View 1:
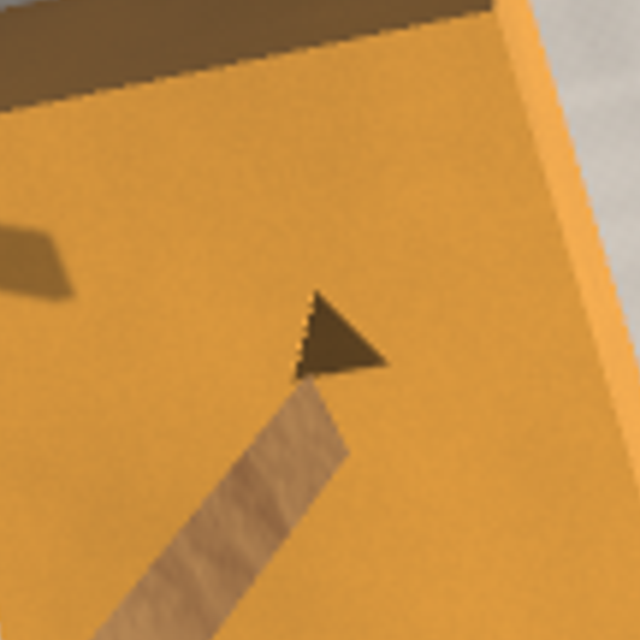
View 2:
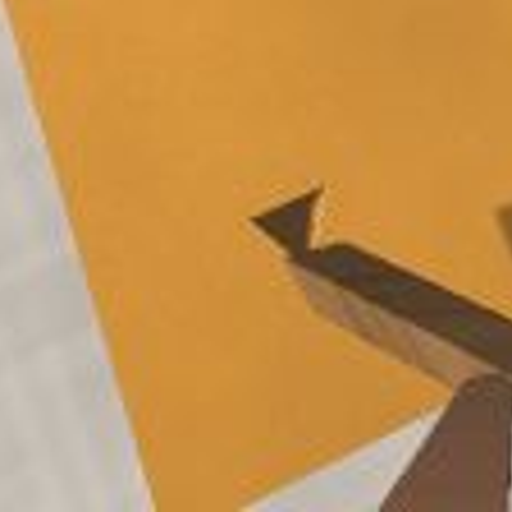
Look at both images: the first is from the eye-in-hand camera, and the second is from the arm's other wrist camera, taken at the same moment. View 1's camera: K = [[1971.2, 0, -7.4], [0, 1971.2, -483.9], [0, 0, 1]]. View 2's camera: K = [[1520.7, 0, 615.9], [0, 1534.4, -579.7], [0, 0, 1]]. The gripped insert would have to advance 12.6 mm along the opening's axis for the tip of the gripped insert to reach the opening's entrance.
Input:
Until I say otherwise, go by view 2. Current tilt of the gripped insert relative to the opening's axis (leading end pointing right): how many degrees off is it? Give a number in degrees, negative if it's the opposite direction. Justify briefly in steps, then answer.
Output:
Leading end at (313, 269)
30 mm back along its center line: (453, 342)
If it were straight, that would be at (348, 410)
The difference has a component of 121.2 px right
At about 11.14 px/mm, that's 121.2 / 11.14 = 10.9 mm
Its rear end leans asin(10.9 / 30) = 21° that way, so its leading end points left
So: -21

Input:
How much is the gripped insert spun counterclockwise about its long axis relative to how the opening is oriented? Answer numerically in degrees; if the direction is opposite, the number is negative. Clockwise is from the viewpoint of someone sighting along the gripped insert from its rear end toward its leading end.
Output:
-17
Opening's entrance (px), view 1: (331, 345)
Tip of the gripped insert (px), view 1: (310, 415)
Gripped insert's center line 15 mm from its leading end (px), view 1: (229, 518)
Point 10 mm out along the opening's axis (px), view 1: (321, 401)
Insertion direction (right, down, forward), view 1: [0.25, -0.09, 0.96]
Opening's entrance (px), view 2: (295, 224)
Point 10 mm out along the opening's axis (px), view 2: (304, 260)
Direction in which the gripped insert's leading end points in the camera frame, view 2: [-0.61, 0.20, 0.77]
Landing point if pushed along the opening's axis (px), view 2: (301, 223)
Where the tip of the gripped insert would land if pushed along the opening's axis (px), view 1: (324, 343)

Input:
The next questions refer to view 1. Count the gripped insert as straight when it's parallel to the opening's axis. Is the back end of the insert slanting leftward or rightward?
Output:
It slants leftward.
